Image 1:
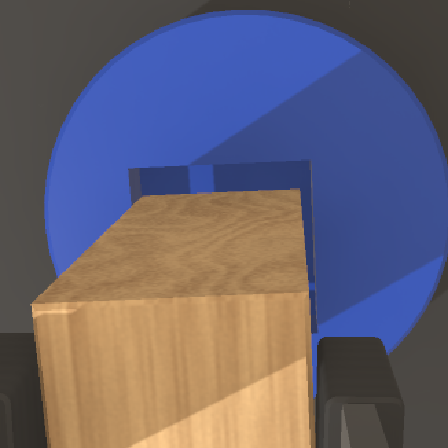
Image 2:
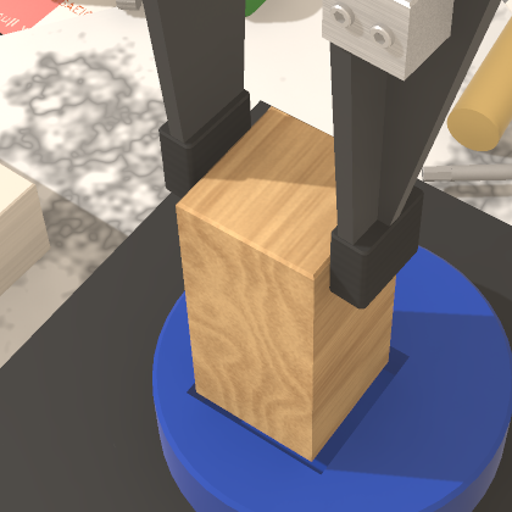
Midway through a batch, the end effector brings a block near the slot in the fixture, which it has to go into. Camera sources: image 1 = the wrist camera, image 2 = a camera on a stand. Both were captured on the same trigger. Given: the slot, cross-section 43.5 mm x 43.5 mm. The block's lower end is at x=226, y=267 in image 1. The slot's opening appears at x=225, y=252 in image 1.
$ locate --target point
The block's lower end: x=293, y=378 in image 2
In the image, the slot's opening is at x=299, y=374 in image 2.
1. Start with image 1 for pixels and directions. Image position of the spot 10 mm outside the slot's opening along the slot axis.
x=221, y=264

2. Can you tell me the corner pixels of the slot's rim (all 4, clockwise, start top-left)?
x=127, y=168, x=311, y=159, x=318, y=333, x=143, y=341

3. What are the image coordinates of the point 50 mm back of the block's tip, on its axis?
x=202, y=347

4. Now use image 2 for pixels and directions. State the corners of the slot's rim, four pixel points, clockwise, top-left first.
x=279, y=283, x=409, y=356, x=321, y=474, x=186, y=392

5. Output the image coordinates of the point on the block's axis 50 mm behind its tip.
x=292, y=264

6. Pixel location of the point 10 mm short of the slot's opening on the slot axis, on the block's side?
x=298, y=354

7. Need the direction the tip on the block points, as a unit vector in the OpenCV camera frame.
[0.00, 0.64, 0.77]

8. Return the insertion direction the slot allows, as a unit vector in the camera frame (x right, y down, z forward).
[0.00, 0.63, 0.77]

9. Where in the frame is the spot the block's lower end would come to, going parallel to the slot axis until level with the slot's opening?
x=293, y=382

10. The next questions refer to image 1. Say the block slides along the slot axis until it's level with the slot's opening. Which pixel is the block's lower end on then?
x=226, y=264

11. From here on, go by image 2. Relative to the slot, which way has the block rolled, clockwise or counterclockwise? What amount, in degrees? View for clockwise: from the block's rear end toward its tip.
0.0 degrees

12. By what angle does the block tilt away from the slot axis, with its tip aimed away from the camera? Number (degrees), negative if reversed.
-0.6

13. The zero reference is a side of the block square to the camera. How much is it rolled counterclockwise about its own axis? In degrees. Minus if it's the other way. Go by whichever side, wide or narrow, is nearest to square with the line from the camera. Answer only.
-34.9

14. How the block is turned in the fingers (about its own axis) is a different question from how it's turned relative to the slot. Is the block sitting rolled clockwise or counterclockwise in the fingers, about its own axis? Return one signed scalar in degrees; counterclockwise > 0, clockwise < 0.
+3.4

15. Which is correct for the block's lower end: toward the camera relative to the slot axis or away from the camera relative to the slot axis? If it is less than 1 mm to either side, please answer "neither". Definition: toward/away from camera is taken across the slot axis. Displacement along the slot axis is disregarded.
Toward

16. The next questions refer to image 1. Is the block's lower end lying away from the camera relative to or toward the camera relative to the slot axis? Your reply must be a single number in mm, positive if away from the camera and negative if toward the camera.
+2.8

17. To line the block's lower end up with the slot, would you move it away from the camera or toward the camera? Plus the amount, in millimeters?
Toward, 2.8 mm
